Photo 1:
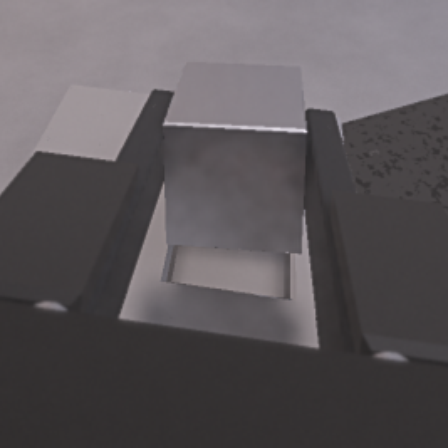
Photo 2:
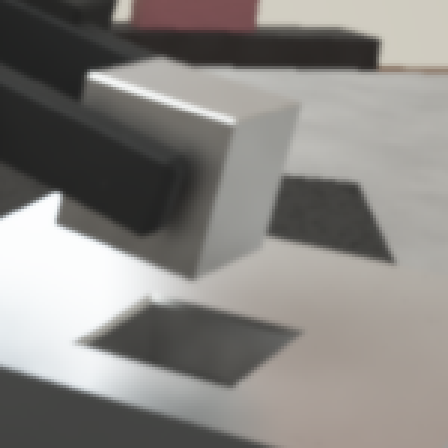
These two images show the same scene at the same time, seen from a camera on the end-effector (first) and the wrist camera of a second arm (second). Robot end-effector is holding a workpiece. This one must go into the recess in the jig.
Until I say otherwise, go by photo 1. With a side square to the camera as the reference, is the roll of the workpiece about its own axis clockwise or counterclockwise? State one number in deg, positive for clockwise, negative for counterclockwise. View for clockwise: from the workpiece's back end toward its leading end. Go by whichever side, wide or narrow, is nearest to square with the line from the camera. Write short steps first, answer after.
Across its leading end, its midline runs from (177, 200) to (299, 208)
Square to the camera, that would run from (176, 203) to (299, 206)
So it's rolled about 4° clockwise
=> 4
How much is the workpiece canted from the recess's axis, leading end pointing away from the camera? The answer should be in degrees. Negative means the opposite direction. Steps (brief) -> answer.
Leading end at (237, 204)
20 mm back along its center line: (238, 126)
If it were straight, that would be at (245, 135)
The difference has a component of 9.2 px farther from the camera
At about 3.14 px/mm, that's 9.2 / 3.14 = 2.9 mm
Its back end leans asin(2.9 / 20) = 8° that way, so its leading end points closer to the camera
=> -8
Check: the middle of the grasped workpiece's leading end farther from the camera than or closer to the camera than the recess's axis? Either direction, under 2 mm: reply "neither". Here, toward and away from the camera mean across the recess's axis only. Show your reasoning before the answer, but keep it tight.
Photo 1: leading end at (237, 204), recess at (233, 233)
Photo 2: leading end at (158, 238), recess at (188, 337)
Let g be the gap along the axis, d the offset away from photo 1's camera, and s the offset to the right in photo 1
s ≈ 0.3 mm
In photo 1 it looks 6.0 mm out along the axis: 0.65 g + 0.76 d = 6.0
In photo 2 it looks 17.0 mm out along the axis: 0.92 g - 0.17 d - 0.35 s = 17.0
Solving: g = 17.3 mm, d = -6.9 mm
=> Closer
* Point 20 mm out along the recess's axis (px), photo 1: (240, 172)
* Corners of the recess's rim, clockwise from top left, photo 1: (185, 183), (290, 196), (291, 295), (166, 277)
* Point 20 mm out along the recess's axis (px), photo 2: (195, 231)
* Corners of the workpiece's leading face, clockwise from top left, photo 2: (52, 226), (126, 199), (261, 250), (193, 282)
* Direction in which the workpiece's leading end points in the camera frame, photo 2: [-0.16, 0.93, 0.33]
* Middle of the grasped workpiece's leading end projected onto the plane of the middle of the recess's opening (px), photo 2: (152, 328)
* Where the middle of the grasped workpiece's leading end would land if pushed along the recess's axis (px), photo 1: (231, 258)
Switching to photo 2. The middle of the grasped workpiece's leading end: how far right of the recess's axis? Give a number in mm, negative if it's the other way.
-6.5
